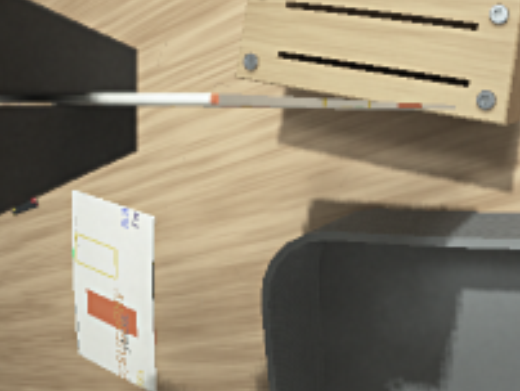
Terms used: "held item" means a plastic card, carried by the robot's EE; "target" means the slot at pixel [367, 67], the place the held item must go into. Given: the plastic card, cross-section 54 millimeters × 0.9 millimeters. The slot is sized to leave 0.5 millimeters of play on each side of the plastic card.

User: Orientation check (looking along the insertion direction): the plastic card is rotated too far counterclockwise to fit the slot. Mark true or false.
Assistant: True
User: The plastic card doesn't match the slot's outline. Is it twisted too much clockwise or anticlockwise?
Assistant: anticlockwise
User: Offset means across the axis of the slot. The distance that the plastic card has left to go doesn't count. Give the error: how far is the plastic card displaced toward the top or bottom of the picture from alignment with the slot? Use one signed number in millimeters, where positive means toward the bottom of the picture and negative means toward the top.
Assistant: +10.1 mm
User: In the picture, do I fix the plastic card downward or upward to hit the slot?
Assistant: Fix it upward in the picture.
